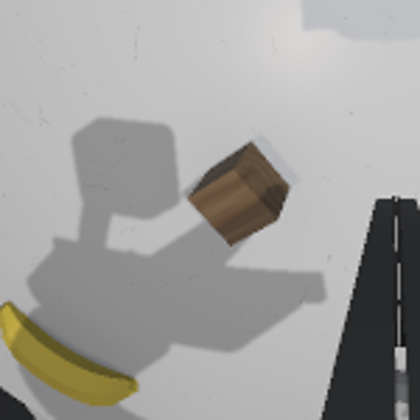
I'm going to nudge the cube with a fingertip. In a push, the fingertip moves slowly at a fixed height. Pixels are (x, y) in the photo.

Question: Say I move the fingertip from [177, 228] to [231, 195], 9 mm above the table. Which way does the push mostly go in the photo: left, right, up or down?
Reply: right

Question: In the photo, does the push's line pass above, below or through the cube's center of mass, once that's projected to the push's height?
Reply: Through it

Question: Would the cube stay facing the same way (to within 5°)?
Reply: Yes.
